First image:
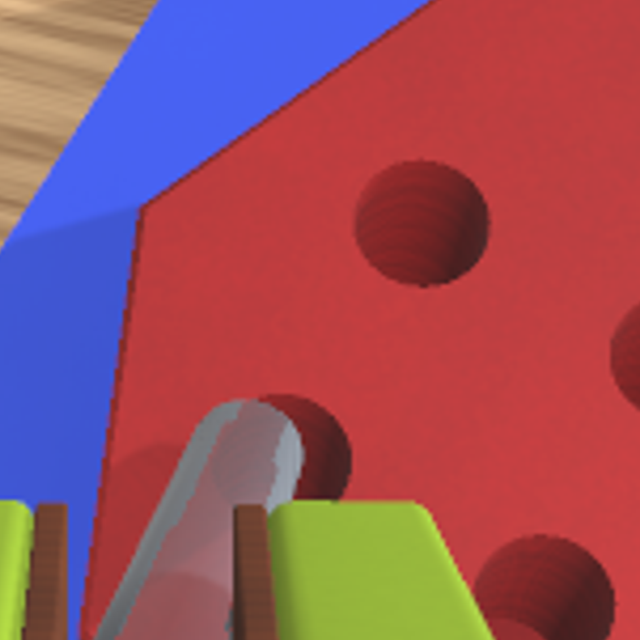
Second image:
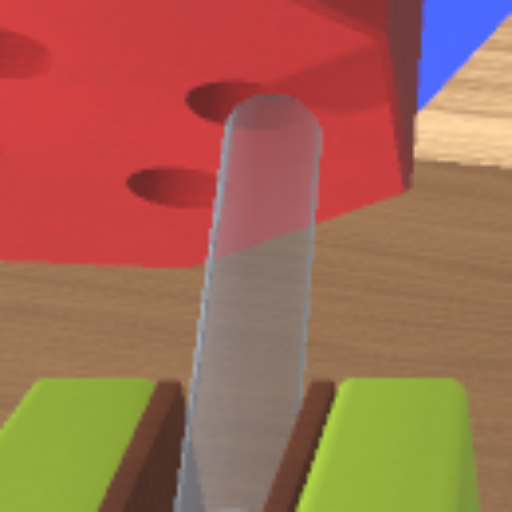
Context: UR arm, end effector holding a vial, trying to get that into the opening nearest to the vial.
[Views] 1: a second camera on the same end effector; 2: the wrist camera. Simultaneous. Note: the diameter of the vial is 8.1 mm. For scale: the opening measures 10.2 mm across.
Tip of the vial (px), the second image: (273, 129)
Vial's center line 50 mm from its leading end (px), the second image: (235, 503)
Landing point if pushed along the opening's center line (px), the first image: (246, 459)
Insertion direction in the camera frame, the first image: [0.01, 0.29, 0.96]
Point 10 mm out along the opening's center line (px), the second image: (236, 213)
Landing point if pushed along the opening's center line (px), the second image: (275, 106)
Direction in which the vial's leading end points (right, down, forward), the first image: [0.16, -0.29, 0.94]
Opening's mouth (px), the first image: (281, 460)
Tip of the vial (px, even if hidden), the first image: (247, 450)
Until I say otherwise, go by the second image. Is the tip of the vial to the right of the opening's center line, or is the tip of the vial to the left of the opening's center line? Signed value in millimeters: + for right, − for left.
2
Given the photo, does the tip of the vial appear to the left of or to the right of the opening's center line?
Right
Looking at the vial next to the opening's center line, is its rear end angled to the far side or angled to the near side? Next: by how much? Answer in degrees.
Near side, 35 deg
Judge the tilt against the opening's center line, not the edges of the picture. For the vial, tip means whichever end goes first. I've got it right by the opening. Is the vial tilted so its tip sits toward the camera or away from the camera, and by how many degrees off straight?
Tip away from the camera, 35°
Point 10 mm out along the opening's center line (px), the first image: (288, 417)
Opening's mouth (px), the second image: (246, 106)
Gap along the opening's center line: 2 mm
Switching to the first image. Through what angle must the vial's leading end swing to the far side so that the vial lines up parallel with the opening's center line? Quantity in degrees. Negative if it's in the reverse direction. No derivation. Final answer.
-35
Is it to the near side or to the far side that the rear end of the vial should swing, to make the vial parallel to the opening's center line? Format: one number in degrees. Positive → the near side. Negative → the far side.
-35
